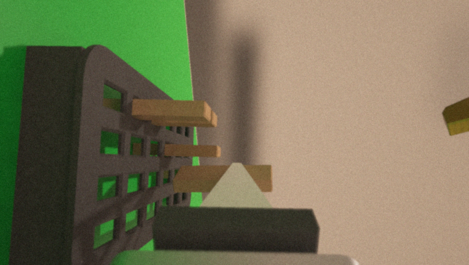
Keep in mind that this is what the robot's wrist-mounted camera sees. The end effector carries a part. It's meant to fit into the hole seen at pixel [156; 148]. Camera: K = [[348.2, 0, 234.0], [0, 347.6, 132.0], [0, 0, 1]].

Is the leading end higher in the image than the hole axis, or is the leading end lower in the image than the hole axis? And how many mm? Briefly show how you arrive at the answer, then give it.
Leading end at [177, 178], hole at [156, 148]
Gap along the axis ≈ 10.0 mm
Pushed straight in, it lands at [156, 177]
Its miss has a component of 29.1 px toward the bottom of the picture
Scale that way ≈ 2.06 px/mm
Offset = 29.1 / 2.06 = 14.1 mm
Answer: 14.1 mm lower
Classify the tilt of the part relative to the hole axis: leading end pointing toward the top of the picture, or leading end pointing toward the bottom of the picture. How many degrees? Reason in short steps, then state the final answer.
Leading end at [177, 178]
30 mm back along its center line: [238, 178]
If it were straight, that would be at [238, 180]
The difference has a component of 2.5 px toward the top of the picture
At about 2.09 px/mm, that's 2.5 / 2.09 = 1.2 mm
Its back end leans asin(1.2 / 30) = 2° that way, so its leading end points toward the bottom of the picture
Answer: 2° down
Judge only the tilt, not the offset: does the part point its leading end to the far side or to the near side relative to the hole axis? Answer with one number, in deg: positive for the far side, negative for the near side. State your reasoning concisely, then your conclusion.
If it were straight, the part would be seen about 78° from end-on
It's seen about 74° from end-on
Its back end leans 78 - 74 = 4° to the near side, so its leading end points to the far side
Answer: 4
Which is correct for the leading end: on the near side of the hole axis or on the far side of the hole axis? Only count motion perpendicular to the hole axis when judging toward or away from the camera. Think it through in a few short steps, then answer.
Leading end at [177, 178], hole at [156, 148]
Gap along the axis ≈ 10.0 mm
Pushed straight in, it lands at [156, 177]
Its miss has a component of 1.9 px to the far side
Scale that way ≈ 0.56 px/mm
Offset = 1.9 / 0.56 = 3.4 mm
Answer: Far side
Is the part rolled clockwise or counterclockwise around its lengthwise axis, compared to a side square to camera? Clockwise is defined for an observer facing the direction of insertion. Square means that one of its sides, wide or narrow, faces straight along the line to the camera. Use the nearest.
Counterclockwise
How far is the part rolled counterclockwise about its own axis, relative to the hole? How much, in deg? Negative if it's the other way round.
22
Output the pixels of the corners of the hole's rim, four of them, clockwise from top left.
[151, 139], [161, 142], [161, 156], [150, 155]
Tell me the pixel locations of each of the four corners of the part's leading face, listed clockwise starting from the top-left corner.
[180, 167], [181, 176], [173, 190], [172, 180]
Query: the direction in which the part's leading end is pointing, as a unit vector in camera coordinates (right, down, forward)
[-0.99, 0.02, 0.11]
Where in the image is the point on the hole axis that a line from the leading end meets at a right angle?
[176, 149]
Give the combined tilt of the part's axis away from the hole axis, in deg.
4
